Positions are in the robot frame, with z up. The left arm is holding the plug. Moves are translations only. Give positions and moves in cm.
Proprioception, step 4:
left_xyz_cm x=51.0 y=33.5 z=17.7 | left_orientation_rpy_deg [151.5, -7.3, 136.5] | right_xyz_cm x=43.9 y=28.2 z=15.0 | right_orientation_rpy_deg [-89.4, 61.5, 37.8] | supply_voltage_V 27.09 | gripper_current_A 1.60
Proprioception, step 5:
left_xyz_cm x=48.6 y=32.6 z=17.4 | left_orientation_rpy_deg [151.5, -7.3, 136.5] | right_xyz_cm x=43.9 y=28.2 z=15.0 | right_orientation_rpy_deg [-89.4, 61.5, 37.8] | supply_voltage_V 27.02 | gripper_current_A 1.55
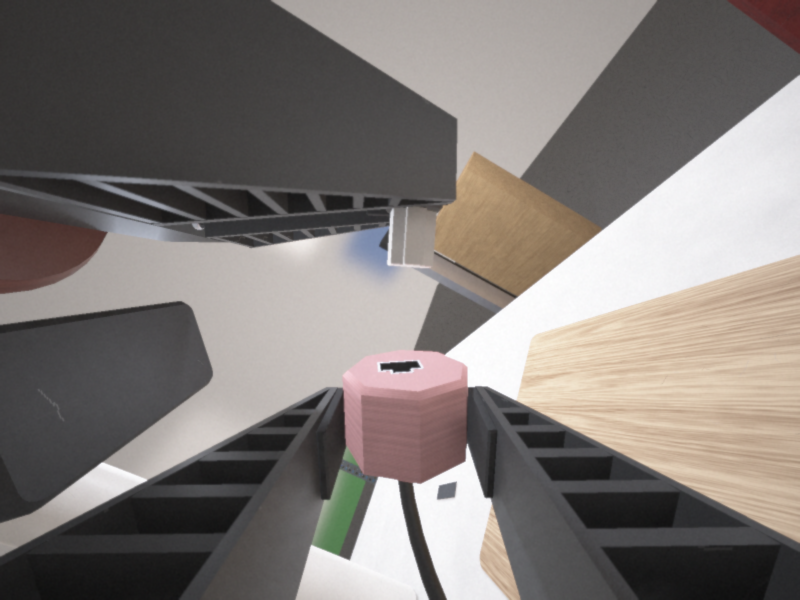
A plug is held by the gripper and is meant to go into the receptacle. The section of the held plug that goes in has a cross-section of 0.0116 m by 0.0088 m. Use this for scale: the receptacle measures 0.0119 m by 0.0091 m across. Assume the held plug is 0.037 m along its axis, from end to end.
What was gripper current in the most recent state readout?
1.55 A
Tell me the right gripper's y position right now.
28.2
